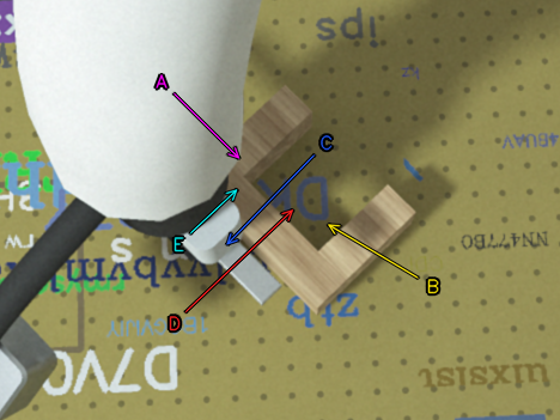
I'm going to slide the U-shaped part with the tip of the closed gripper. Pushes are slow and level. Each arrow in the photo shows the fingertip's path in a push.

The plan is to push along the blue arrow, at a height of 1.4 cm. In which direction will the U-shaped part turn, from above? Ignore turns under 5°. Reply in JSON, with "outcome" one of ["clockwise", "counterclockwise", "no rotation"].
{"outcome": "counterclockwise"}
